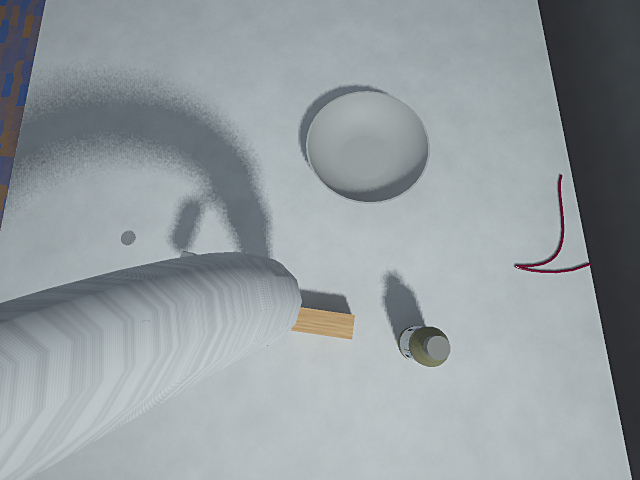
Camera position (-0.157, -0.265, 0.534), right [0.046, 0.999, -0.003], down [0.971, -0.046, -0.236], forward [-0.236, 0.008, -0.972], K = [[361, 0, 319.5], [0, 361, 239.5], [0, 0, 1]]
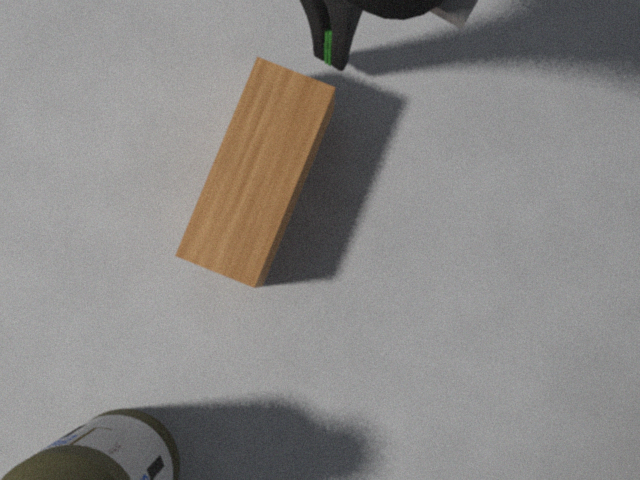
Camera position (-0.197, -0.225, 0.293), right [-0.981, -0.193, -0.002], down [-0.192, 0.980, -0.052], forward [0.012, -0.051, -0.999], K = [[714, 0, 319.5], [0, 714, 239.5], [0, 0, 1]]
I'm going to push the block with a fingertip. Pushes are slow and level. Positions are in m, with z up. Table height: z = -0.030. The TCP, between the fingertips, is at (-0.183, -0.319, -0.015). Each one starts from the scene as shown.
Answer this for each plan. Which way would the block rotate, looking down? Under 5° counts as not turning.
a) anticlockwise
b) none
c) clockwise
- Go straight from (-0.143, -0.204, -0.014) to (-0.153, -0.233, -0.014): b
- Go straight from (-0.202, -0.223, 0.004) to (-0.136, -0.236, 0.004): c
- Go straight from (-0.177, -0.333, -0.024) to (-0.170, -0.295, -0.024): b
